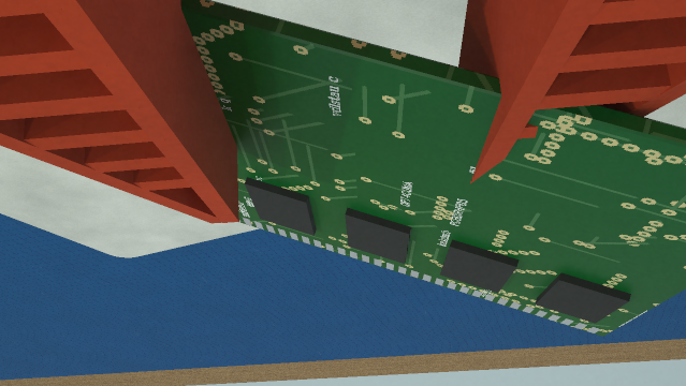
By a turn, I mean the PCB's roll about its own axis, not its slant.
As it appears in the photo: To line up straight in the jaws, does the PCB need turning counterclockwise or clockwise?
Counterclockwise

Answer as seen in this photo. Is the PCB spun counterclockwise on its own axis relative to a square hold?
No

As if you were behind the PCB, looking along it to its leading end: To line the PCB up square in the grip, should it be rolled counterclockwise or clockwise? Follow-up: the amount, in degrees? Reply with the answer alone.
23° counterclockwise

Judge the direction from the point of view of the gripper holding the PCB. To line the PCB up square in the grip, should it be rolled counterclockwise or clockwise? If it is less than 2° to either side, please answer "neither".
Counterclockwise
